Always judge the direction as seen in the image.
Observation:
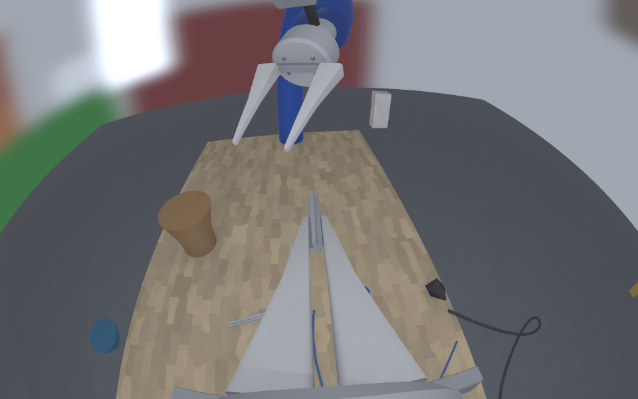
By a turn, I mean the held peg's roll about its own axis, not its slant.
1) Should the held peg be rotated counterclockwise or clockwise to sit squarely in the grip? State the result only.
Clockwise

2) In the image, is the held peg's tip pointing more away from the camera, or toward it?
Away
